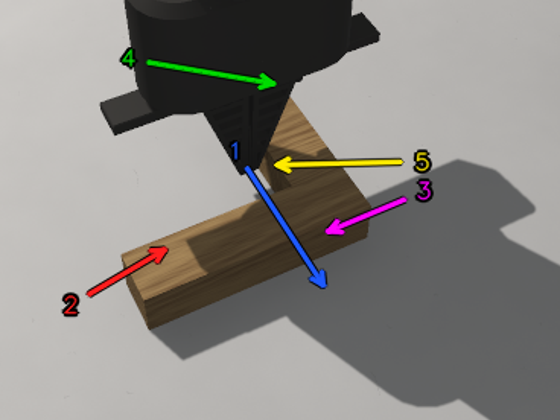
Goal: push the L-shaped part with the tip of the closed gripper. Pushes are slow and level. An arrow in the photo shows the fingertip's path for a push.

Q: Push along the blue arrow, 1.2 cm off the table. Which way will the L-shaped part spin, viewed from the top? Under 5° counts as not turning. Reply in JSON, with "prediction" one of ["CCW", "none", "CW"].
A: {"prediction": "none"}
